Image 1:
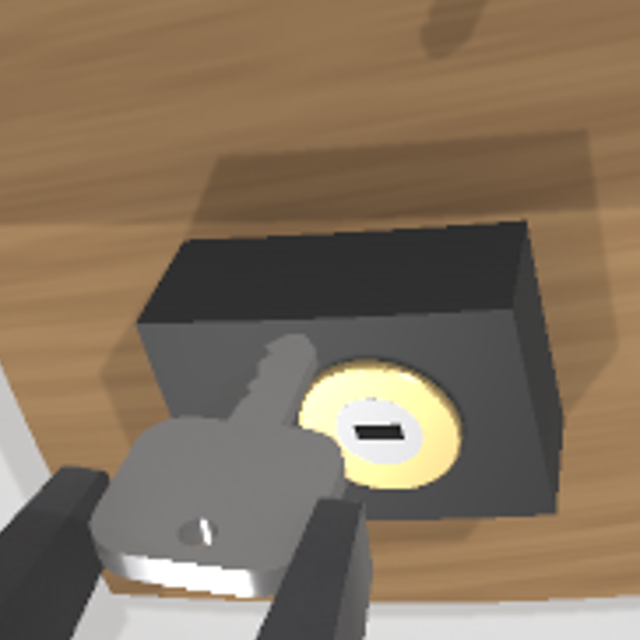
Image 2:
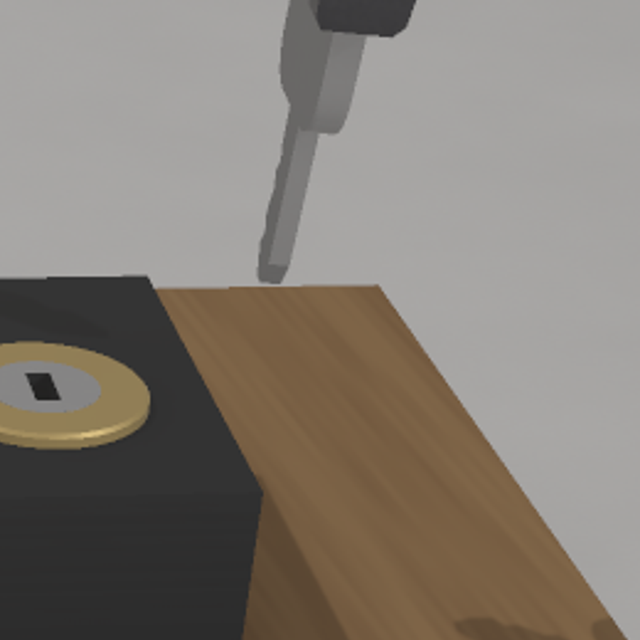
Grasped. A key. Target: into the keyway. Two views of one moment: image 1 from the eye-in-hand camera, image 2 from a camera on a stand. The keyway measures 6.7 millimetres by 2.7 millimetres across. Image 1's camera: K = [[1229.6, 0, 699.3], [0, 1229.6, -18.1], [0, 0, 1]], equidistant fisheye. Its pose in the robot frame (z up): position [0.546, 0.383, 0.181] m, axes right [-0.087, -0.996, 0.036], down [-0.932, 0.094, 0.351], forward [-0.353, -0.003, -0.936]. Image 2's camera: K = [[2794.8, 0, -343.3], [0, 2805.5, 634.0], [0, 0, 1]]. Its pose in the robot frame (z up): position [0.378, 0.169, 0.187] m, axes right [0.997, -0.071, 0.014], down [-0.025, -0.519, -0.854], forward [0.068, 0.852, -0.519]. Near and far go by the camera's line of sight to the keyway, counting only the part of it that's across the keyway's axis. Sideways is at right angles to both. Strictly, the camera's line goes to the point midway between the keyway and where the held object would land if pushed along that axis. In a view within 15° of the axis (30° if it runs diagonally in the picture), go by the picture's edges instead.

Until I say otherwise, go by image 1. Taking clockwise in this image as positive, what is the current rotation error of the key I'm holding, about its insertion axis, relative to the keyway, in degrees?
+7°
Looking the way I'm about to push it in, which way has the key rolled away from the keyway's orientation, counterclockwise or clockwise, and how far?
Clockwise, 7°.
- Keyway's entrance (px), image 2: (42, 386)
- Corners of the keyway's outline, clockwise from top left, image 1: (353, 425), (400, 424), (404, 438), (357, 439)
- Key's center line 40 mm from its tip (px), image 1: (190, 566)
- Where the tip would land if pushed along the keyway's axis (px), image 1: (318, 291)
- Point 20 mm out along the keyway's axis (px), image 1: (351, 536)
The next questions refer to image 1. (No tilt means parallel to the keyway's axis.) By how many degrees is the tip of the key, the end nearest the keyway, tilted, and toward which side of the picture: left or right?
3° to the right
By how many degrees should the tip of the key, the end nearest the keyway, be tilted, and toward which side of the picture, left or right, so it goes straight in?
3° to the left
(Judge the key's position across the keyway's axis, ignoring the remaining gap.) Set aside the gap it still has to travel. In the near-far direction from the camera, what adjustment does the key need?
Move it farther from the camera.
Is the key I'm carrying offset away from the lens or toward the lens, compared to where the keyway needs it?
It's offset toward the lens.
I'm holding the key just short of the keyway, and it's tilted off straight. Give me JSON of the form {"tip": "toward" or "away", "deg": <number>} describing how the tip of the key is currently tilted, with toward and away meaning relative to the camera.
{"tip": "away", "deg": 4}
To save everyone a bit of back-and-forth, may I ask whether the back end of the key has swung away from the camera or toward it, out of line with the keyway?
Toward
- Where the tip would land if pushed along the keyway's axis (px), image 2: (256, 371)
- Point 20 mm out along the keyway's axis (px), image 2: (59, 209)
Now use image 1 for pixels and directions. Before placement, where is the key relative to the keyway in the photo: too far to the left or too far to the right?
It's too far to the left.
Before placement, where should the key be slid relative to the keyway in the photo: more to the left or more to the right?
It should be slid more to the right.
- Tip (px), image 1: (298, 342)
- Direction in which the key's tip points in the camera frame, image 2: [-0.09, 0.86, 0.50]
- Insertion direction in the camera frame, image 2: [-0.01, 0.85, 0.52]
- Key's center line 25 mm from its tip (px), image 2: (319, 50)
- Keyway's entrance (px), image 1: (378, 432)
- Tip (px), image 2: (268, 280)
